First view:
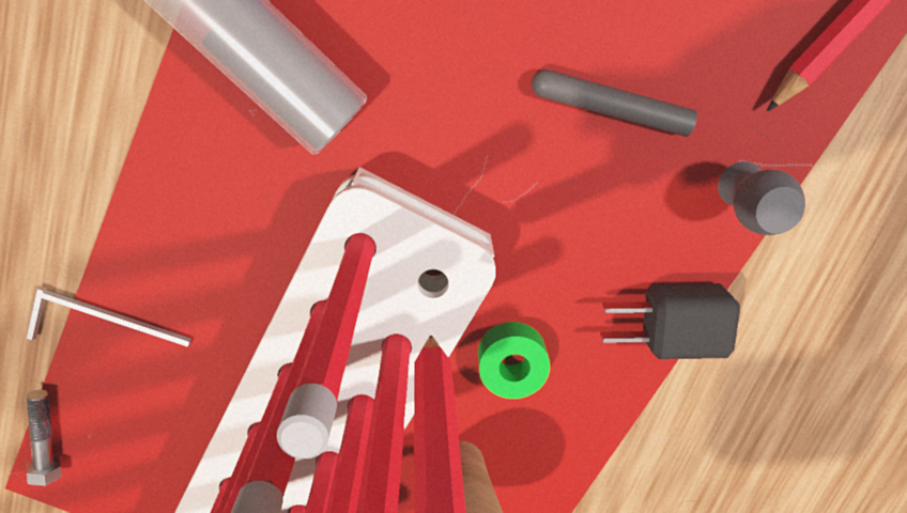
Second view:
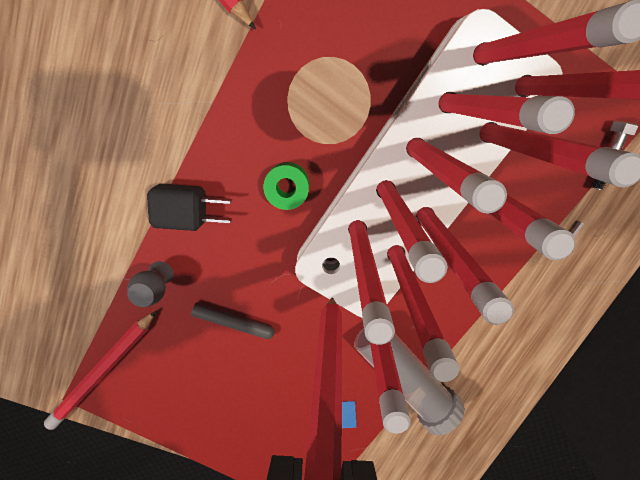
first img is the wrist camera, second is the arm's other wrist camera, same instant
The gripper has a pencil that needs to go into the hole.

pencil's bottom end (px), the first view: (431, 336)
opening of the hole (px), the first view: (433, 283)
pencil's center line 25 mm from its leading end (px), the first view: (433, 380)
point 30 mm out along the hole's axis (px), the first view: (432, 320)
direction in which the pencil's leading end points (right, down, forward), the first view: [-0.05, -0.36, 0.93]
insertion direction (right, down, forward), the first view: [-0.02, -0.35, 0.94]
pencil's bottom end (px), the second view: (332, 298)
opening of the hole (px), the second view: (331, 265)
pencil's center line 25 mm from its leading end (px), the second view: (331, 322)
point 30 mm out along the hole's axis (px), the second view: (331, 287)
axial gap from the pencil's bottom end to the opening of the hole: 42 mm
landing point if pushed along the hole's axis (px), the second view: (331, 266)
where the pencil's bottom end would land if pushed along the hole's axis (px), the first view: (432, 282)

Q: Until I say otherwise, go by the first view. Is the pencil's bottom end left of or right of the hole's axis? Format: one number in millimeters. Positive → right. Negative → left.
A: 0

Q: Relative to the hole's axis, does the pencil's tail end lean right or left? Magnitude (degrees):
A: 2 degrees right

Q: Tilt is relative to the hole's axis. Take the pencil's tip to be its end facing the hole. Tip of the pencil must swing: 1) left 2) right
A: 2

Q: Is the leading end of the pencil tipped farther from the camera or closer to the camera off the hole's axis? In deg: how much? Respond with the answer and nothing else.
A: 1 degree closer

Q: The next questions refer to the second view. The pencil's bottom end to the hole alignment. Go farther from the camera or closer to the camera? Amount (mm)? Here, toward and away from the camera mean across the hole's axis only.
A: 0 mm
